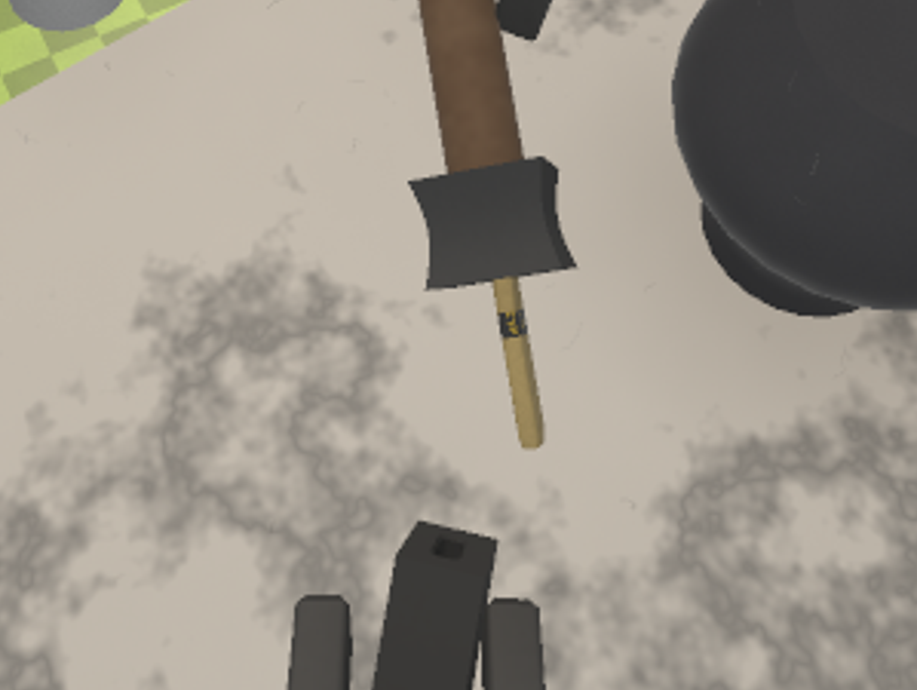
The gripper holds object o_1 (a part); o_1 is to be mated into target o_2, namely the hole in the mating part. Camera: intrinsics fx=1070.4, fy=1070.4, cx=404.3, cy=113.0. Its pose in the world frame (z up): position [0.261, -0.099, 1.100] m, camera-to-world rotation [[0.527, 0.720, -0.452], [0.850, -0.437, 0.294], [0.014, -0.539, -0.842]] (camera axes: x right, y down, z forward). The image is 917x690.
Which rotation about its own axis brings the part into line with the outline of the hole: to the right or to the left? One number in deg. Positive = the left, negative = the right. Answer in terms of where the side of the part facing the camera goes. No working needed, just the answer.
-4
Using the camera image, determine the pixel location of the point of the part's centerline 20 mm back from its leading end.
(499, 248)
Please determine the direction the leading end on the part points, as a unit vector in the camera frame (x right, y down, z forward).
[0.16, 0.97, -0.18]
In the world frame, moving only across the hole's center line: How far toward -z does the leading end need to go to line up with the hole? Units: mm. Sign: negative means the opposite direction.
-8
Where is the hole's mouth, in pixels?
(449, 546)
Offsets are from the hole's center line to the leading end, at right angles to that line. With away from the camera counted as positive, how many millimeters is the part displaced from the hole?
9 mm
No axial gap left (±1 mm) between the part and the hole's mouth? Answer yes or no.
No
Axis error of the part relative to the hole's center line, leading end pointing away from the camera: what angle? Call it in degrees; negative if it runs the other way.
-4
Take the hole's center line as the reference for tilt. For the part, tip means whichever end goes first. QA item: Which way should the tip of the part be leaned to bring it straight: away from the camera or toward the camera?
The tip should be leaned 4° away from the camera.
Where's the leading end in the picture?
(534, 445)
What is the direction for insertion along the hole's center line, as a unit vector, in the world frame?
[0.65, -0.60, -0.47]
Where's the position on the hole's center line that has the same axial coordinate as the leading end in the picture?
(466, 451)
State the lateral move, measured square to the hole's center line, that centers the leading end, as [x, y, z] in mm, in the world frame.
[-1.6, -7.7, 7.8]
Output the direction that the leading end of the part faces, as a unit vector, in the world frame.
[0.86, -0.34, -0.37]
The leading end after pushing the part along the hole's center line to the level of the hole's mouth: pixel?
(519, 533)
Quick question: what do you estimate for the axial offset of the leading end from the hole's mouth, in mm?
9
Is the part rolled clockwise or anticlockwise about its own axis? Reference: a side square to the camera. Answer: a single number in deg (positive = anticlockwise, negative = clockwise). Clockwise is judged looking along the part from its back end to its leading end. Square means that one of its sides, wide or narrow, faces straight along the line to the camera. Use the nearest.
-9
